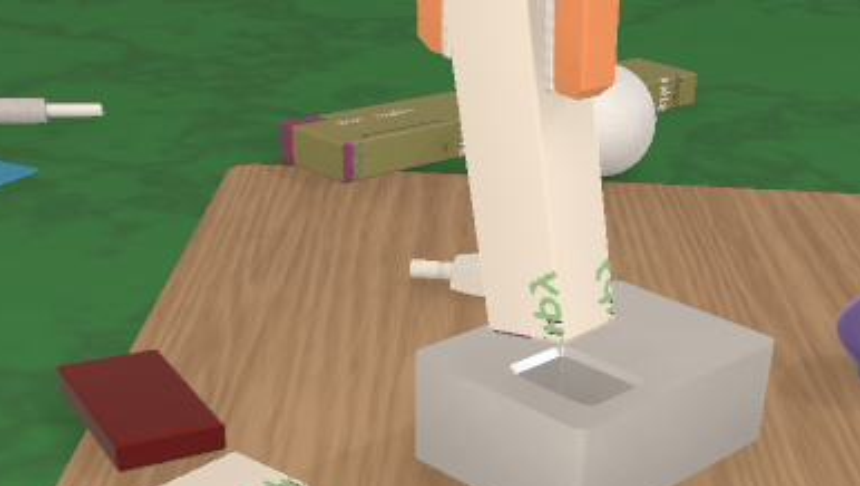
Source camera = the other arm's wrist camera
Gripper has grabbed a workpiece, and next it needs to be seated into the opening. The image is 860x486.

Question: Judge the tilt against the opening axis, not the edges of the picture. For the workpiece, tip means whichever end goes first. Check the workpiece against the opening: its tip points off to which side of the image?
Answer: Right
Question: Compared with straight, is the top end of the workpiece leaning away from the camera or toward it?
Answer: Away
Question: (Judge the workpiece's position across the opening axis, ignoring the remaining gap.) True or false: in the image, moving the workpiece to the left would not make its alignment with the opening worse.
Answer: False
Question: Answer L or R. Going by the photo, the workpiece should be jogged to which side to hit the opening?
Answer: R
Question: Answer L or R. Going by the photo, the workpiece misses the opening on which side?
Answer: L
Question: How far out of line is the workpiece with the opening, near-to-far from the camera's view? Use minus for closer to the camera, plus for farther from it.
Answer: -10.7 mm
